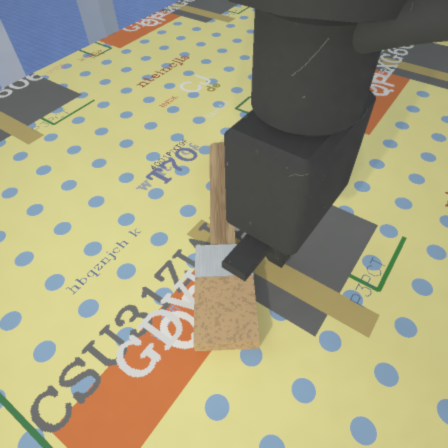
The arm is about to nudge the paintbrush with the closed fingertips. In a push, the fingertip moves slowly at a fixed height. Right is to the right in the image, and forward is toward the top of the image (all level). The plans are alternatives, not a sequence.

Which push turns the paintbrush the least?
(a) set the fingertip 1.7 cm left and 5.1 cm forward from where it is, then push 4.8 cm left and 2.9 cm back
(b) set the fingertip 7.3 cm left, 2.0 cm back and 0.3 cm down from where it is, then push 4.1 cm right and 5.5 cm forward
(b)

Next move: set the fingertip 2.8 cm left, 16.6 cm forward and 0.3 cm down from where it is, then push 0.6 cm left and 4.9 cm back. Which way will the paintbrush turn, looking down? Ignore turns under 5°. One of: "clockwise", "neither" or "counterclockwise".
neither

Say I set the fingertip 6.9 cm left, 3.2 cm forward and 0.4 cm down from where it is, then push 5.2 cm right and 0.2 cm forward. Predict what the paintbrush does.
It slides, and turns clockwise by about 30° (seen from above).

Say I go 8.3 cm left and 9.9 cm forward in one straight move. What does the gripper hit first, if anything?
The paintbrush

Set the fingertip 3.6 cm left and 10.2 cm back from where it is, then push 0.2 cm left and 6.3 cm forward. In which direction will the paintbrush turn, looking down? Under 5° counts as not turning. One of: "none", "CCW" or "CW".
none

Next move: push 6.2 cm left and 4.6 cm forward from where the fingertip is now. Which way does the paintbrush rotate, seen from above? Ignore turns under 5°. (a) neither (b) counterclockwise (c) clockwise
b

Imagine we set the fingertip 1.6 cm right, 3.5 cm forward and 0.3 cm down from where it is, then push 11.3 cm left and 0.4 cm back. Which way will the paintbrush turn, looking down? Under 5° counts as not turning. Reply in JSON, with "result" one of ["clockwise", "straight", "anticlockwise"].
{"result": "anticlockwise"}

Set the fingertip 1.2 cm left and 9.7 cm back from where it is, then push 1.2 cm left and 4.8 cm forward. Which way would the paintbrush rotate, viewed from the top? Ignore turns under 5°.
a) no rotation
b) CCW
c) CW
a

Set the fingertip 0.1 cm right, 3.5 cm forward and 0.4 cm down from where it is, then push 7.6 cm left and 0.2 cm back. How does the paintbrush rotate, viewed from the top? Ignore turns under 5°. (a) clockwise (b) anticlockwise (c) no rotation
b

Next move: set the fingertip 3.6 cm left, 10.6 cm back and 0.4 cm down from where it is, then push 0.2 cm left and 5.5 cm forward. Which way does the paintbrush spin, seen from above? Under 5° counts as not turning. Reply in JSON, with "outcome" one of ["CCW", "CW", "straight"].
{"outcome": "straight"}

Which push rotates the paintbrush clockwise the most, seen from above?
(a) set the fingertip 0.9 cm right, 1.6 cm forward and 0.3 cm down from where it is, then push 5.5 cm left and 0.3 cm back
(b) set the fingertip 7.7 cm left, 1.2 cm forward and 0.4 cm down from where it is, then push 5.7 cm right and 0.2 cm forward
(a)

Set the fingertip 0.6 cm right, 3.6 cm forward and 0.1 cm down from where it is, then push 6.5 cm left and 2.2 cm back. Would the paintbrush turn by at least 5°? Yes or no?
Yes
